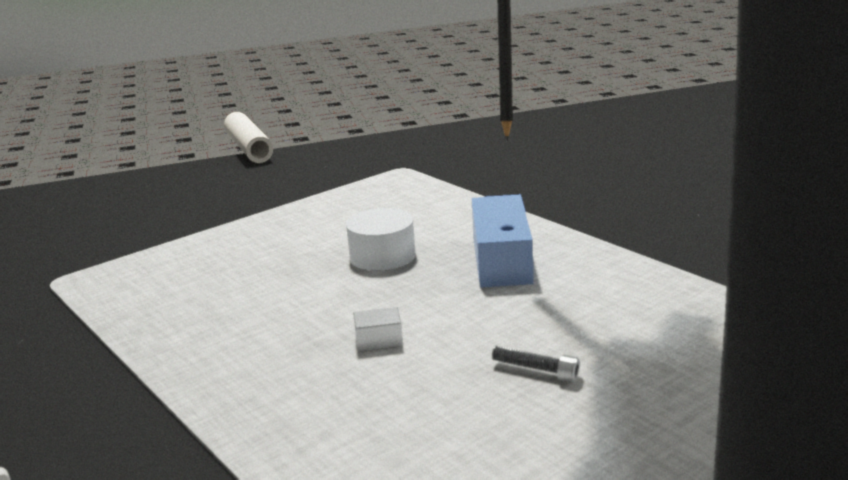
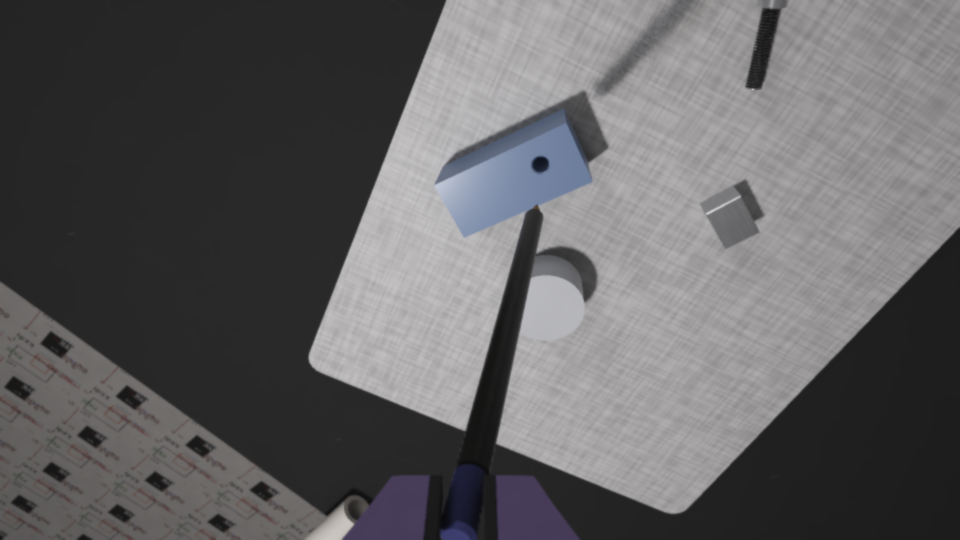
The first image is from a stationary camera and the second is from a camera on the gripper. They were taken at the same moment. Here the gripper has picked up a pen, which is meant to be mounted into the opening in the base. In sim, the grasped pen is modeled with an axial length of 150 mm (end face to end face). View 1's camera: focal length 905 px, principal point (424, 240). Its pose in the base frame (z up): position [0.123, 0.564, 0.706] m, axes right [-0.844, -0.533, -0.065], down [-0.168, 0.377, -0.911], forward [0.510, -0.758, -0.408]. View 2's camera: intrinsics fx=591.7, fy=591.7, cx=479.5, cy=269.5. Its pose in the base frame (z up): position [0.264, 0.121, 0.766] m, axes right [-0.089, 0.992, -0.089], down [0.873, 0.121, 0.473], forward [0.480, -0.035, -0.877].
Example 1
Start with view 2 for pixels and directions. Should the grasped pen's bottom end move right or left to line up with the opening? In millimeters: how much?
Right, 2 mm
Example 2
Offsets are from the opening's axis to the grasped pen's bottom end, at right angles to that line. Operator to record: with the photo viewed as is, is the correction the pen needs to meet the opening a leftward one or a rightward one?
Rightward
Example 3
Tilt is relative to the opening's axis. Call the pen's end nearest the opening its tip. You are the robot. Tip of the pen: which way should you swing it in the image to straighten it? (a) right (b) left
b
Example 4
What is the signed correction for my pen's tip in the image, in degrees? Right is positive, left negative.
-5°
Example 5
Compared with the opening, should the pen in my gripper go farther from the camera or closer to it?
It should go farther from the camera.
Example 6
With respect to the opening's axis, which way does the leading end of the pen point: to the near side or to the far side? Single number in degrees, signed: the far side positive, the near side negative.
-2
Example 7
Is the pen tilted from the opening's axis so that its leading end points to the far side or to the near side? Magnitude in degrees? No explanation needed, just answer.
Near side, 2°
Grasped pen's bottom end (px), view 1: (507, 140)
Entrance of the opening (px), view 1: (507, 227)
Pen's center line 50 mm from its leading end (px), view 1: (505, 50)
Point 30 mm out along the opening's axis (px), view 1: (505, 179)
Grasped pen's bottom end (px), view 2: (537, 205)
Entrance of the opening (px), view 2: (540, 164)
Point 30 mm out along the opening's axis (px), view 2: (540, 187)
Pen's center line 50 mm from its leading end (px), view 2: (521, 267)
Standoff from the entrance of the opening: 53 mm
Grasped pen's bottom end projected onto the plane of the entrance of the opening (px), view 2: (537, 163)
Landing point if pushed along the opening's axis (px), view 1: (509, 226)
